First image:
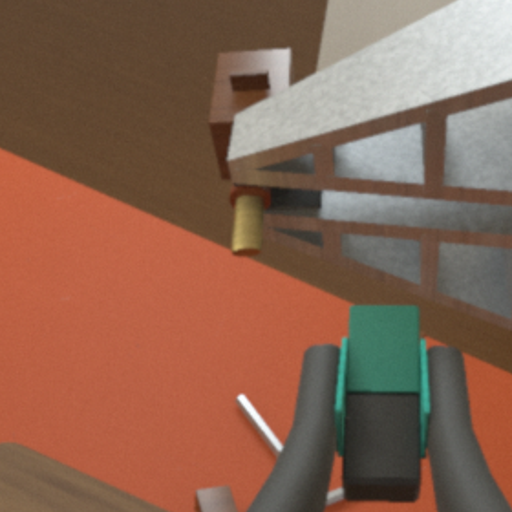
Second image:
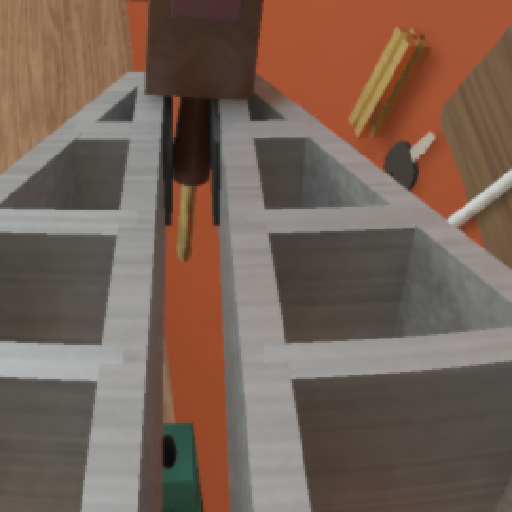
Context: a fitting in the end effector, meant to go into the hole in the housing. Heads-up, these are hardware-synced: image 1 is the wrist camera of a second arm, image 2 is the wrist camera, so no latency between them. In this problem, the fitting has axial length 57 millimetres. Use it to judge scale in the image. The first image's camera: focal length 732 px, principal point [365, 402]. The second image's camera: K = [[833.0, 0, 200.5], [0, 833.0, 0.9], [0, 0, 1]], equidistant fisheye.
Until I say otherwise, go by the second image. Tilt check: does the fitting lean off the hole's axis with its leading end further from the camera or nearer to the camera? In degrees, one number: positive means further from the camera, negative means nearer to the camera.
-4
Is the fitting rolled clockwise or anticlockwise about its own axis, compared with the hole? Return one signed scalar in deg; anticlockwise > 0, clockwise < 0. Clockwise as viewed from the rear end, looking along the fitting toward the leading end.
-1
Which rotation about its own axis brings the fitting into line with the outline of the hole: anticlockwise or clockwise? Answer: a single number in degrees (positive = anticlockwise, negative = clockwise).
1
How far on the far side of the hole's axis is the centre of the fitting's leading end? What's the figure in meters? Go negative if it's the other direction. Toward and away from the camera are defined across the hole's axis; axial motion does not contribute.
0.024
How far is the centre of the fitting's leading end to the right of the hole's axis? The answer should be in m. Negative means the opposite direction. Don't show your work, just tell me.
0.006
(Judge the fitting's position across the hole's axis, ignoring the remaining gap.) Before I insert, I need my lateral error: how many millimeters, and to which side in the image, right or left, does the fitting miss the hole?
6 mm, right
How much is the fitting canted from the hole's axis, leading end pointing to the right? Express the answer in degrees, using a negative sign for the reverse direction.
-7
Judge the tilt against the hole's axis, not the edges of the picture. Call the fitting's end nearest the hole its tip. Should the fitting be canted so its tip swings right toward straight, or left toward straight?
Right
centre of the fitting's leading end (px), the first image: [246, 252]
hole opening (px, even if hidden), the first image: [384, 318]
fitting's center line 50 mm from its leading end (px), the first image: [258, 97]
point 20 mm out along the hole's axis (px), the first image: [385, 224]
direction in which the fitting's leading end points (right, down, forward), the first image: [0.05, 0.79, -0.61]
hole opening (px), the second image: [168, 451]
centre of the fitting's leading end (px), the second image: [184, 250]
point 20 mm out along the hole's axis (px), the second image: [154, 369]
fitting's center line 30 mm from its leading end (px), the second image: [197, 71]
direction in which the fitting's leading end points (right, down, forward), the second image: [-0.07, 0.92, 0.39]
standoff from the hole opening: 0.017 m
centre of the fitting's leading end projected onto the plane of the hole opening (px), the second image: [191, 324]
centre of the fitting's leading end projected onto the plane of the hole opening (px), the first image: [234, 331]
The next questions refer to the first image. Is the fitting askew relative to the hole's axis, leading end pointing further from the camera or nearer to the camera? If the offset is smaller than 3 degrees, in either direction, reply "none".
nearer
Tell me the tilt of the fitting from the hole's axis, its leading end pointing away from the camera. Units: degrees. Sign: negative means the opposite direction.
-8
